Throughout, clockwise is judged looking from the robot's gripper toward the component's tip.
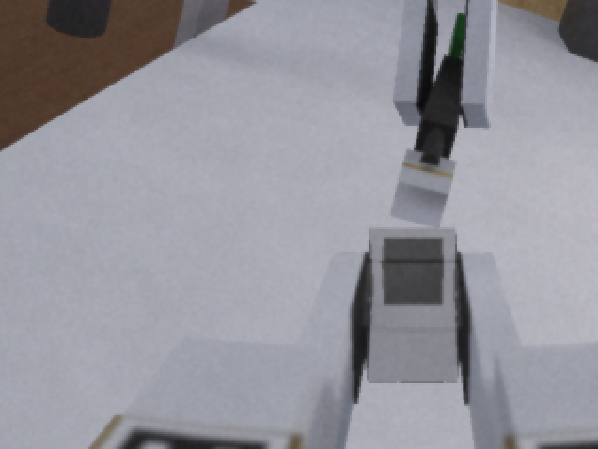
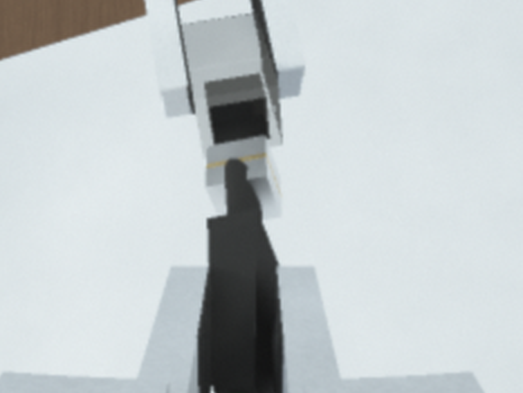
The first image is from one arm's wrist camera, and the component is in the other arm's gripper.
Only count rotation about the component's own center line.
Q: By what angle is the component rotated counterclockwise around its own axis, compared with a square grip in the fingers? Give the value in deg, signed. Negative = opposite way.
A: 15

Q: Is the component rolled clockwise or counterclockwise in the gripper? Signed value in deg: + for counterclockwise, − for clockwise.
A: 15
